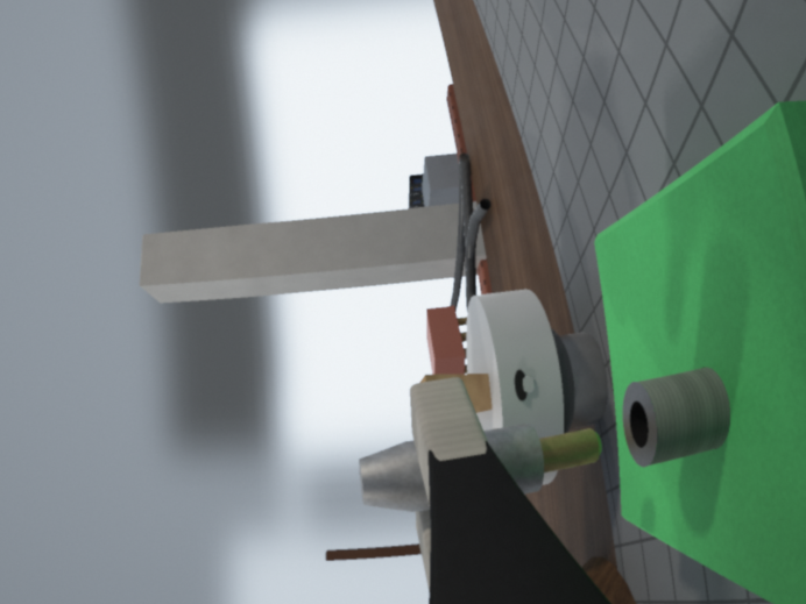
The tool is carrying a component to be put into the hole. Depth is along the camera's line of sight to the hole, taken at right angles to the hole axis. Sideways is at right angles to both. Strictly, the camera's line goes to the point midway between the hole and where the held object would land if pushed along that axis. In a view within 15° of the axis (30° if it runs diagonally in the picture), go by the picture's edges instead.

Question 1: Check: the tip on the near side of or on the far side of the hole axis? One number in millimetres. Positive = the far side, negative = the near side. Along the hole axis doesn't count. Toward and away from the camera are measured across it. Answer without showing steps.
18
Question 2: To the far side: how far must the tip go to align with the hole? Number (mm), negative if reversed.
-18
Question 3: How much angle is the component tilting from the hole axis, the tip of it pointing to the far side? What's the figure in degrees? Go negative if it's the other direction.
5
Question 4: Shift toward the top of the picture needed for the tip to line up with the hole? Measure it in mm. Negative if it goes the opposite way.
2
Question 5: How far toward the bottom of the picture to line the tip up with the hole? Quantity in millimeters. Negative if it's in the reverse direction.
-2
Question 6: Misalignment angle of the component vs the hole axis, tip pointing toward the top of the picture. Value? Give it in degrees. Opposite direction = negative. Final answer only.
2
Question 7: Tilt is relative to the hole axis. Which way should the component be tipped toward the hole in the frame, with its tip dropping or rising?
dropping
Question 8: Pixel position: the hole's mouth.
x=639, y=424
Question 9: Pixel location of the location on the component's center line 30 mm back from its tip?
x=408, y=476
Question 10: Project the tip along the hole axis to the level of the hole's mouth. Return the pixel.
x=598, y=444
